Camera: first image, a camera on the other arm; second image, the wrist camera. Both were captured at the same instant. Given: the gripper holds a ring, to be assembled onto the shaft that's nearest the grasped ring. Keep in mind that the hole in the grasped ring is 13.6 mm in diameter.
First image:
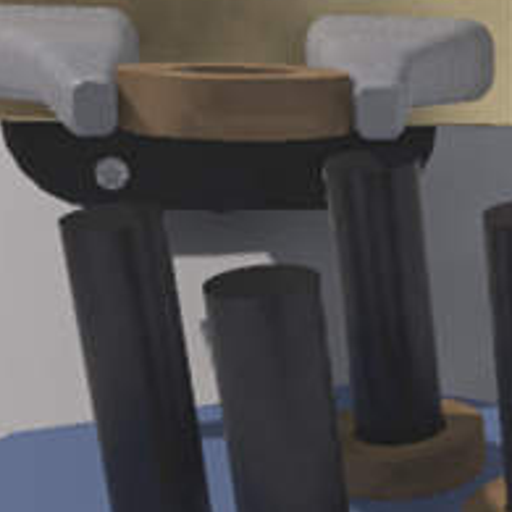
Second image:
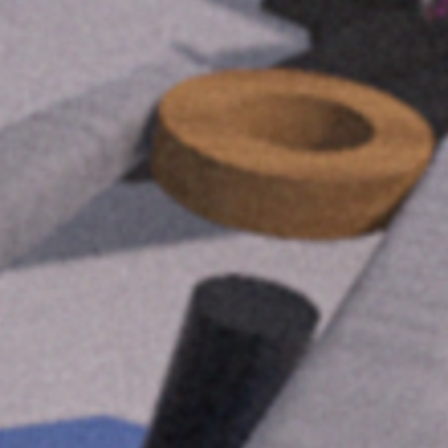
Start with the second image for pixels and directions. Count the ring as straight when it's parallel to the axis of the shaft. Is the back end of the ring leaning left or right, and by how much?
Left, 7°
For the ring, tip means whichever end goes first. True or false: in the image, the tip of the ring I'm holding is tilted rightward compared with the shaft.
True
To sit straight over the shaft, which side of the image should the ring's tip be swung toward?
Left
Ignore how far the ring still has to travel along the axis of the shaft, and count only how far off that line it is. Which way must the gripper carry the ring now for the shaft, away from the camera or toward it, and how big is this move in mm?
Away from the camera, 5 mm.
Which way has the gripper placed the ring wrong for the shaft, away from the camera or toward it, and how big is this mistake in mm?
Toward the camera, 5 mm.
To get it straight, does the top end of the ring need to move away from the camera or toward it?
Away
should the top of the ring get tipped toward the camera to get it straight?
no
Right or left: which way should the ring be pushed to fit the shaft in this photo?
It should be pushed to the right.
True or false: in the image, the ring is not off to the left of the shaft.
False
